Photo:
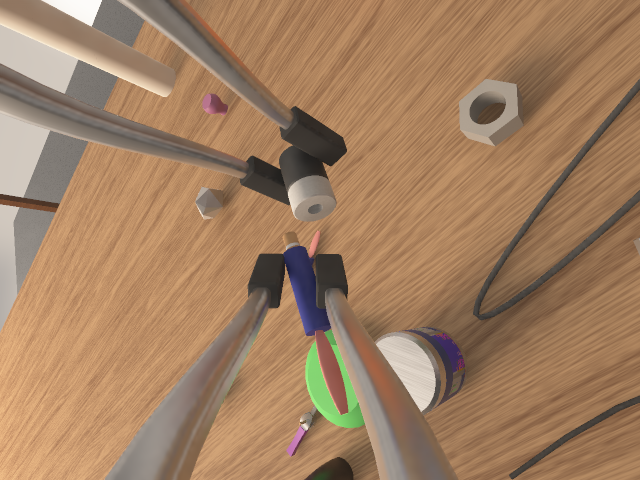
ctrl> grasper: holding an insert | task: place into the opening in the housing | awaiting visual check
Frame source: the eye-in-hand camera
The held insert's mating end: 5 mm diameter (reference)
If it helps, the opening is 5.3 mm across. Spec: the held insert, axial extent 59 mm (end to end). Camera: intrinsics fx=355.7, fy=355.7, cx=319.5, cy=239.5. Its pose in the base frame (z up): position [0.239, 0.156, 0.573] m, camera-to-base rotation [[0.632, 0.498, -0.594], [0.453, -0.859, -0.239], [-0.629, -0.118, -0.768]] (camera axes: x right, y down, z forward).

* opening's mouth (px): [315, 209]
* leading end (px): [289, 235]
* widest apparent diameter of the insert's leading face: 14 px
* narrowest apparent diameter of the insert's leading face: 7 px
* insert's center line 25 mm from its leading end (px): [309, 301]
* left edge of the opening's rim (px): [307, 211]
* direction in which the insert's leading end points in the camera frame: [-0.30, -0.84, 0.45]
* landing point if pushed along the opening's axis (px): [288, 230]
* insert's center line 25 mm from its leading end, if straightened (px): [306, 301]

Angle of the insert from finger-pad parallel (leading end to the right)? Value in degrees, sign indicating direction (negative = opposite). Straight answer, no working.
-17

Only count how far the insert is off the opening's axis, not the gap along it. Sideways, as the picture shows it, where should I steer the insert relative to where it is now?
Further right

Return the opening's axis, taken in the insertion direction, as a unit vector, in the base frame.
[-0.87, 0.48, -0.11]

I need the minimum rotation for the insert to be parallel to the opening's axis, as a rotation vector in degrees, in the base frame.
[-1, -2, 0]

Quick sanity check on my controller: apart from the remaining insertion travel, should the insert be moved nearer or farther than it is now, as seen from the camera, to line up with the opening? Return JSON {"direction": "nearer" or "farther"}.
{"direction": "nearer"}

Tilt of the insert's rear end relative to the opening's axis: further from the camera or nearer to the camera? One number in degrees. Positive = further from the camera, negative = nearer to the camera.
2

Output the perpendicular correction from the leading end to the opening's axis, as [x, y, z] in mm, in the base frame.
[6.6, 11.9, -0.2]

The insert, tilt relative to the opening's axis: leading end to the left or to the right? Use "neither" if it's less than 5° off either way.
neither

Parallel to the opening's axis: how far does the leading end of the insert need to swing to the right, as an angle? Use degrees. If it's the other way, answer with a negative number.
2

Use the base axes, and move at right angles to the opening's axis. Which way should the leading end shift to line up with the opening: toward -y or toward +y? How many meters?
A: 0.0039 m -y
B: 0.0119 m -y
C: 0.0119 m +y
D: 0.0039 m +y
C
